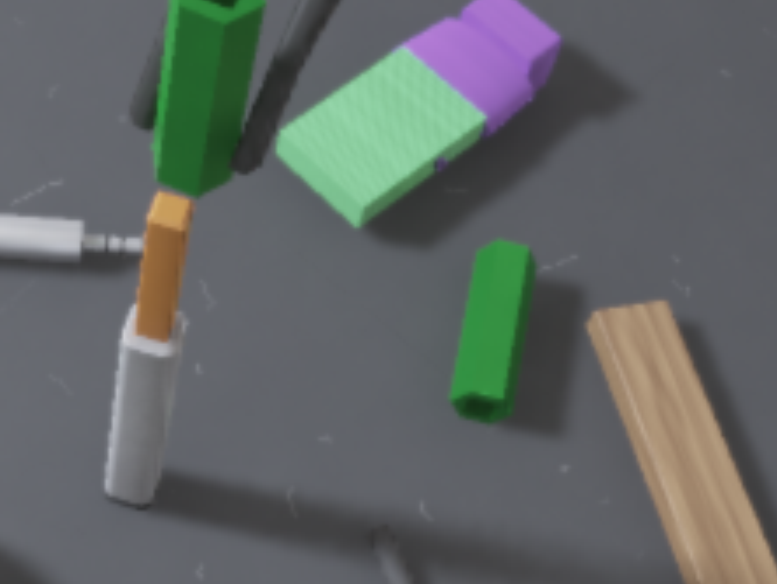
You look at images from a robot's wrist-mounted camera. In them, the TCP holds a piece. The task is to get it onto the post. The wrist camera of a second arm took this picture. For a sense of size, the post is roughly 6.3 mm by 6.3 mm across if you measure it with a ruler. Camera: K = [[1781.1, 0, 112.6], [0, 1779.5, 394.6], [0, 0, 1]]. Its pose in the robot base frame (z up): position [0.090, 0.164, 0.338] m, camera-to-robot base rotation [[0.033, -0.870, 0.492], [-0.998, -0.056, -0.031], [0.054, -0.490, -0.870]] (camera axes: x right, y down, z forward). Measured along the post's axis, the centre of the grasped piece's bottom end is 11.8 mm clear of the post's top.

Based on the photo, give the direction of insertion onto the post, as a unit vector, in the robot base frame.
[0.00, 0.00, -1.00]
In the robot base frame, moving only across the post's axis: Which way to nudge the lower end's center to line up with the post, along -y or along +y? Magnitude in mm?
+y, 2 mm
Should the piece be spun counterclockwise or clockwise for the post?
Counterclockwise
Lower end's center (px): [192, 163]
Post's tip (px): [171, 208]
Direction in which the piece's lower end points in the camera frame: [-0.05, 0.49, 0.87]
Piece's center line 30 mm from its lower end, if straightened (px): [211, 36]
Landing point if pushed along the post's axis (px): [185, 207]
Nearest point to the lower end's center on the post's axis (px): [177, 164]
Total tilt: 0°
